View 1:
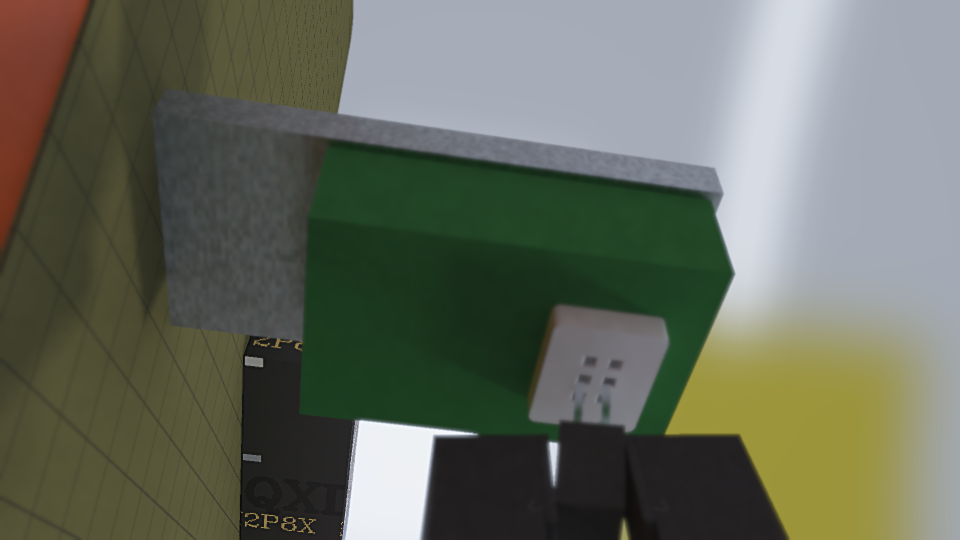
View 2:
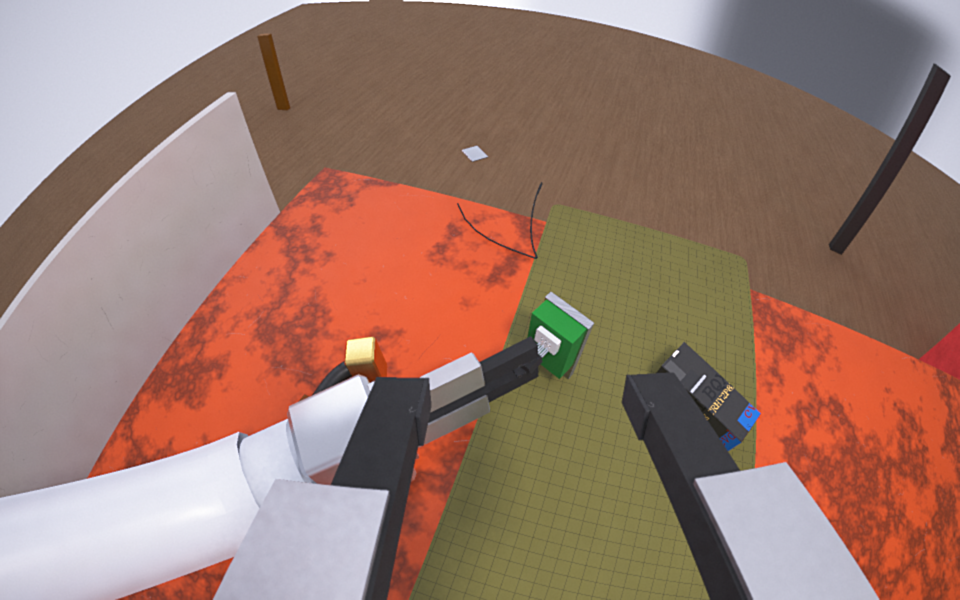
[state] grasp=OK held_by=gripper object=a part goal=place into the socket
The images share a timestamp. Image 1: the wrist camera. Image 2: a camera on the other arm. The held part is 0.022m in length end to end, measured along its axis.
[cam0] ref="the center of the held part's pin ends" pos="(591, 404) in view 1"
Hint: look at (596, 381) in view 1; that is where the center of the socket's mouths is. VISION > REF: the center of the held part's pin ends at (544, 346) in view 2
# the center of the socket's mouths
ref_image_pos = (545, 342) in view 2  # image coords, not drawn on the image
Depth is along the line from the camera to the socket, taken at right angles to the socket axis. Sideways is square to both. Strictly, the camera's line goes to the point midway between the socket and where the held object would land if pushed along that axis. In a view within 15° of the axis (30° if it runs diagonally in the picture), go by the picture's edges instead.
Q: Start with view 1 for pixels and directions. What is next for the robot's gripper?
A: Tilt the part's back end 6 degrees right and 3 degrees away from the camera, pivoting on its leading end. Twist it 10 degrees clockwise, as seen from its back end. Move the part 1.0 mm right and 0.9 mm towards the camera. Then slide it straight in.
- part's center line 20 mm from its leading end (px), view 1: (586, 528)
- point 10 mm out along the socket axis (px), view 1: (603, 438)
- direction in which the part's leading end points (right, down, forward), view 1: [0.13, -0.60, 0.79]
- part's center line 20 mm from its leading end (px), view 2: (525, 365)
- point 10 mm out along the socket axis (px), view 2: (536, 351)
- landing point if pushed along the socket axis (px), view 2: (546, 343)
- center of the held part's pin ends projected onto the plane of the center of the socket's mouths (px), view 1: (589, 386)
